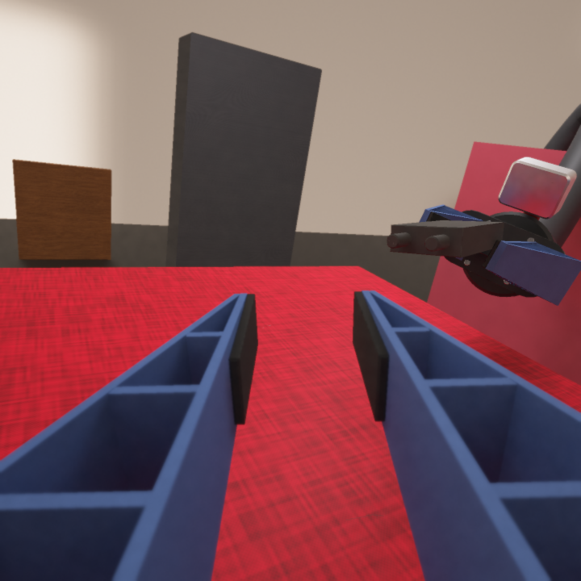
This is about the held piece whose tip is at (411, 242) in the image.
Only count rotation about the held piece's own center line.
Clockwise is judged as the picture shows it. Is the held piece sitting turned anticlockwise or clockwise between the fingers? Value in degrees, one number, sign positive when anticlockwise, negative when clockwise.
21

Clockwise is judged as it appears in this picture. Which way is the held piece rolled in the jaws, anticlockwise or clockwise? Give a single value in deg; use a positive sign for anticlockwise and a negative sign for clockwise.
21

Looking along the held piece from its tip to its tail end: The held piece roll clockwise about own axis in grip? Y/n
No
